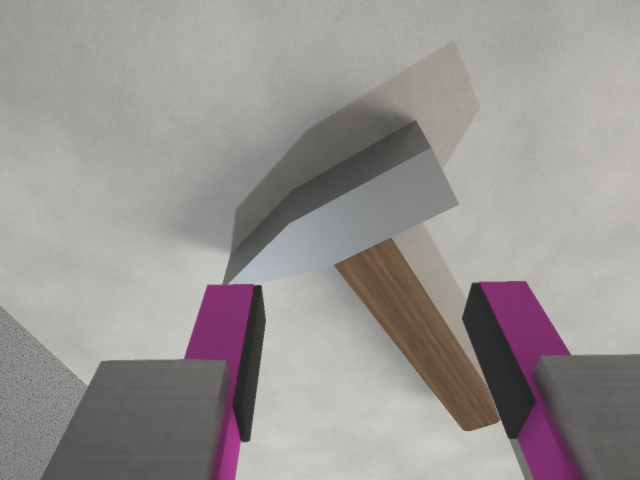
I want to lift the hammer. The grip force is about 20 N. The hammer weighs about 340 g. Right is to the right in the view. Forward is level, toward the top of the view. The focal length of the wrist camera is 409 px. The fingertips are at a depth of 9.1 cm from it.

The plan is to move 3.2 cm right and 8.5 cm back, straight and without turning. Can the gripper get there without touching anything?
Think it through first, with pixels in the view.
Path of the gripper's tip: (365, 301) to (440, 477)
Height above the table: 7.3 cm to 7.3 cm
Nothing is in the way.
Answer: Yes.
